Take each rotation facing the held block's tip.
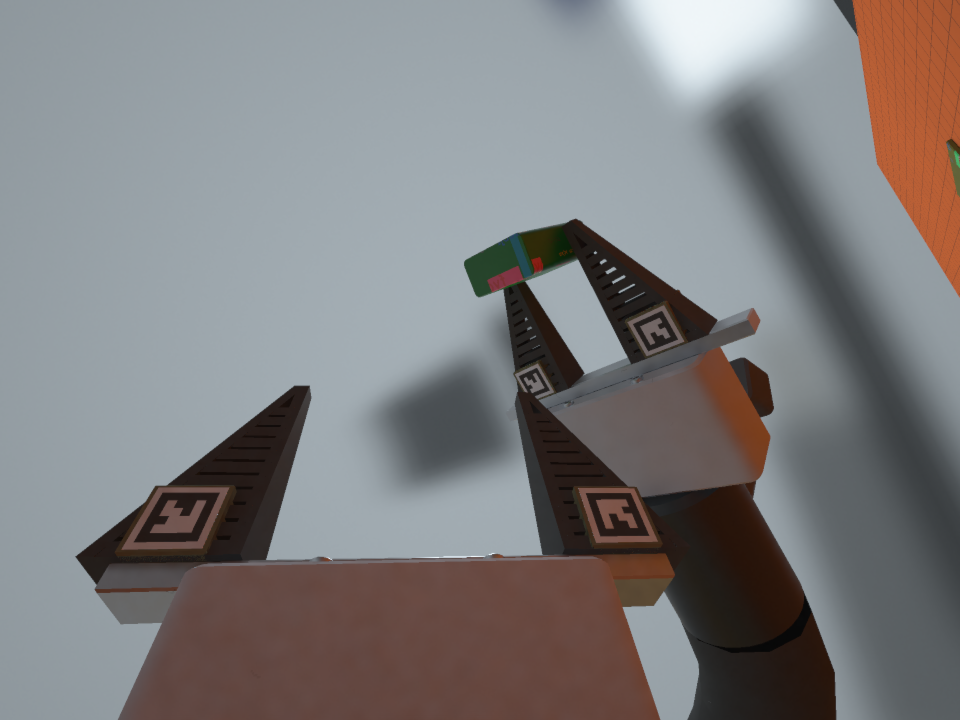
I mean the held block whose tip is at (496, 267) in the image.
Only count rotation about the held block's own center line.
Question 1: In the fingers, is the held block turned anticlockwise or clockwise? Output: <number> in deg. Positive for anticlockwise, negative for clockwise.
-9
